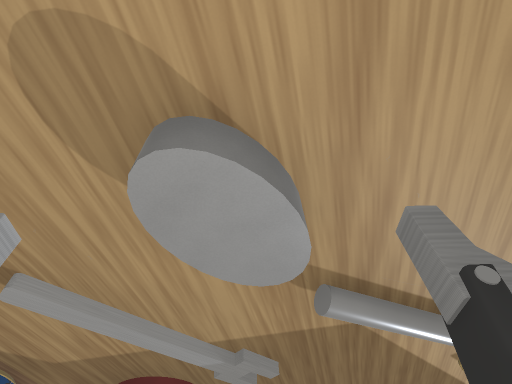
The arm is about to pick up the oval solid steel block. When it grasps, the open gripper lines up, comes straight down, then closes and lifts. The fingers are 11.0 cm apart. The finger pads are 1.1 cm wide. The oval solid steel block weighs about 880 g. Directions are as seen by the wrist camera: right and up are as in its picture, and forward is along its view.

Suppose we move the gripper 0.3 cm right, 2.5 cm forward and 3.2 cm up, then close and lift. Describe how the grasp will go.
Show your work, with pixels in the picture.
Open fingertips: (77, 131) and (377, 128)
Their height above the table: 1.7 cm
Way in: clear.
The fingers overlap it by 1.0 cm from their tips.
They only catch its edge, so the first finger pushes it aside.
Answer: A finger catches its edge, and pushes it aside.

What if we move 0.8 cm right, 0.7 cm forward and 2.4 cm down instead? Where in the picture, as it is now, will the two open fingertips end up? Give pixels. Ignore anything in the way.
(57, 302) and (415, 293)

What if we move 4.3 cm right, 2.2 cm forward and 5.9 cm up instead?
(184, 53) and (488, 53)
